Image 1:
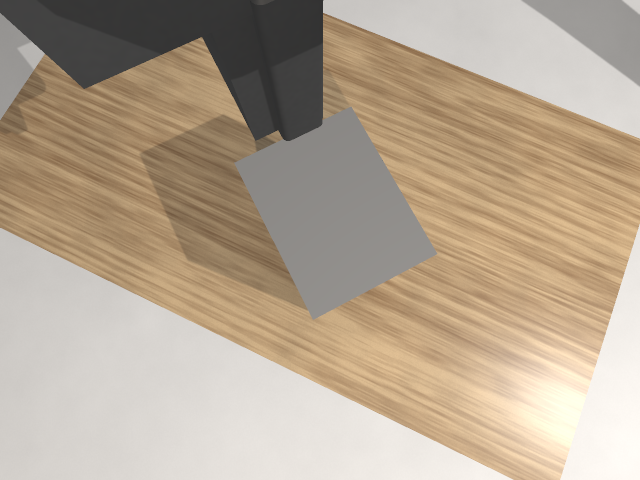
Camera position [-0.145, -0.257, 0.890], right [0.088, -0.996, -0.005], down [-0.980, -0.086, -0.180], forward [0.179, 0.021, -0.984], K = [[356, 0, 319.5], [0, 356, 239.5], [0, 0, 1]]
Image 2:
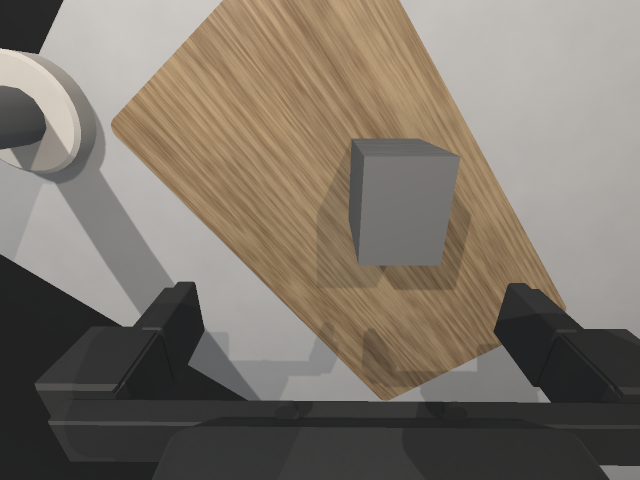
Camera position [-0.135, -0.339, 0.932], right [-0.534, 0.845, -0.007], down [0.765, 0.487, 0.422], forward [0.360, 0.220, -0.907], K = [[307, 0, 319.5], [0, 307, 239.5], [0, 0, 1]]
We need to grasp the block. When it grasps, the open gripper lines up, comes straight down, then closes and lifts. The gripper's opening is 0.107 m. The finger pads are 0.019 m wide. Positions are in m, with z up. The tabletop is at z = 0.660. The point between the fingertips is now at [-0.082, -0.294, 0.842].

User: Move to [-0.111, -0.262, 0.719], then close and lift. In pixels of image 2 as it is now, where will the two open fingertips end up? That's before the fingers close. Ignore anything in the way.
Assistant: [321, 191] and [471, 191]

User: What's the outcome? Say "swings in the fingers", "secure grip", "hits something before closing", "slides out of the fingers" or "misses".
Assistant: secure grip

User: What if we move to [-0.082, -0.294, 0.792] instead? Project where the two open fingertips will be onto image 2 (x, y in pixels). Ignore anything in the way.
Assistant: [237, 246] and [448, 247]

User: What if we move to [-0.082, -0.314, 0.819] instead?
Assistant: [177, 251] and [436, 251]
